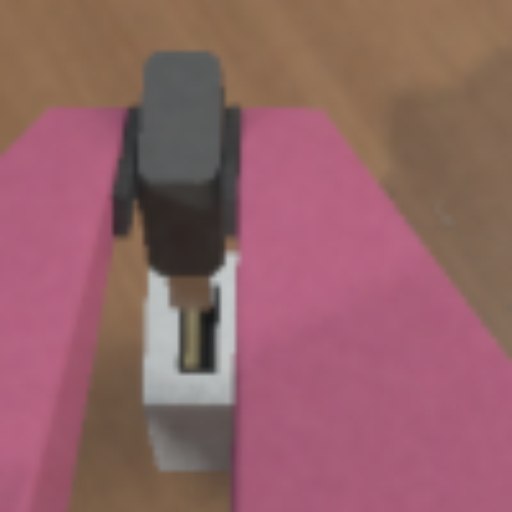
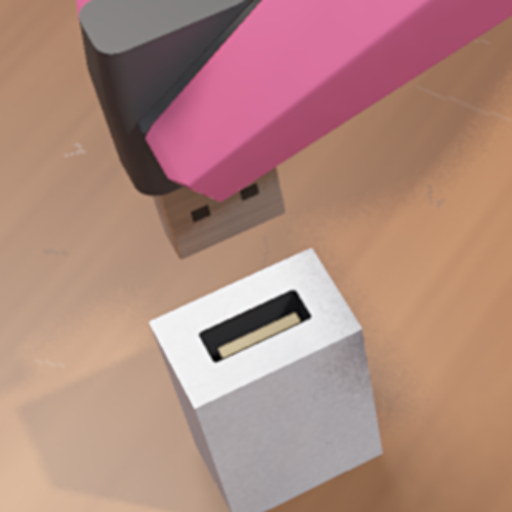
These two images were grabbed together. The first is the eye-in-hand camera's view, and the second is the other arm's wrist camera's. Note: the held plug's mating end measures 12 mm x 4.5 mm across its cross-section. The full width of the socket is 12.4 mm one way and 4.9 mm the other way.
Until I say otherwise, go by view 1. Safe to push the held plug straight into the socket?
Yes. It's lined up and straight, so slide it straight in.
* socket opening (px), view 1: (198, 327)
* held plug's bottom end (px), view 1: (192, 260)
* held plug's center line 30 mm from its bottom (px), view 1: (180, 118)
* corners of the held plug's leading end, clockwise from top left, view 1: (173, 213), (213, 213), (211, 310), (170, 309)
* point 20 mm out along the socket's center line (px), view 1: (191, 259)
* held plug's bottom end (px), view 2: (225, 222)
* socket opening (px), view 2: (255, 325)
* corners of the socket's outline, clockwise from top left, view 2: (196, 332), (295, 287), (313, 318), (213, 364)
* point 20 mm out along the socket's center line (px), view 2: (225, 217)
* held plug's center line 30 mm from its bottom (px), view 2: (166, 8)
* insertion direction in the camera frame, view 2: [0.06, 0.55, 0.83]
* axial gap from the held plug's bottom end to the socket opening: 19 mm
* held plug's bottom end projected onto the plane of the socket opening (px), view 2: (253, 326)
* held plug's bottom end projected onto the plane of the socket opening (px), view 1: (198, 326)
